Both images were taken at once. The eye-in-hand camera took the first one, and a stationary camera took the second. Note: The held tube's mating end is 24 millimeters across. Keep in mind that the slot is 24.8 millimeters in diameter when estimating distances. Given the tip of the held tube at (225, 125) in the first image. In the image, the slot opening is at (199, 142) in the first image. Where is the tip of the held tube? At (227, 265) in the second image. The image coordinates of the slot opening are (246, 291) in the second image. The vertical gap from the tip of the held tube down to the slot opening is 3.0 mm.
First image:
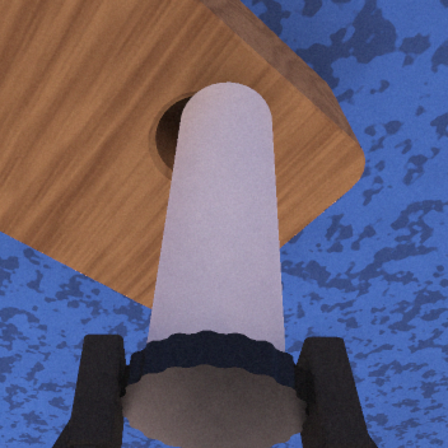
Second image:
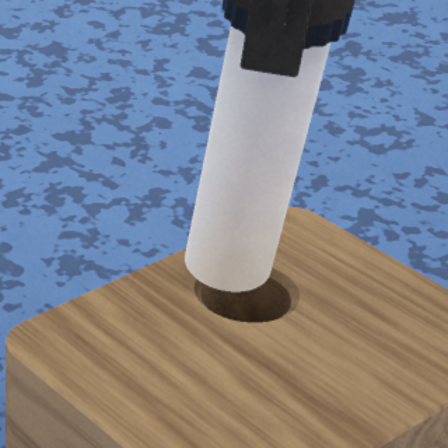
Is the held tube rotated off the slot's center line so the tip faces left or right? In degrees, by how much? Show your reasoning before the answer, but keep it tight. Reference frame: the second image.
Tip at (227, 265)
50 mm back along its center line: (261, 115)
If it were straight, that would be at (247, 104)
The difference has a component of 15.6 px right
At about 4.0 px/mm, that's 15.6 / 4.0 = 3.9 mm
Its tail end leans asin(3.9 / 50) = 4° that way, so its tip points left
Answer: 4° left

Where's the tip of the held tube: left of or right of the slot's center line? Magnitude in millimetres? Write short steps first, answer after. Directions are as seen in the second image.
Tip at (227, 265), slot at (246, 291)
Gap along the axis ≈ 3.0 mm
Pushed straight in, it lands at (226, 274)
Its miss has a component of 22.7 px left
Scale that way ≈ 3.65 px/mm
Offset = 22.7 / 3.65 = 6.2 mm
Answer: 6.2 mm left

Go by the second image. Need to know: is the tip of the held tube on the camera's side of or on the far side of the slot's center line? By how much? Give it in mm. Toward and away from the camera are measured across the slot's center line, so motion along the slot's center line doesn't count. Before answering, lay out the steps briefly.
The second image: tip at (227, 265), slot at (246, 291)
The first image: tip at (225, 125), slot at (199, 142)
Let g be the gap along the axis, d the offset away from the second image's camera, and s the offset to the right in the second image
s ≈ -6.2 mm
In the second image it looks 6.4 mm out along the axis: 0.82 g + 0.57 d + 0.01 s = 6.4
In the first image it looks 7.2 mm across the axis (right is positive): 1.0 d - 0.05 s = 7.2
Solving: g = 3.1 mm, d = 6.9 mm
Answer: 6.9 mm to the far side
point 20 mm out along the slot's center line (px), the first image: (202, 182)
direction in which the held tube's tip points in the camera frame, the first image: [0.09, -0.78, 0.61]
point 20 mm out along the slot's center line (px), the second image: (255, 230)
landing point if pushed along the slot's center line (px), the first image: (224, 119)
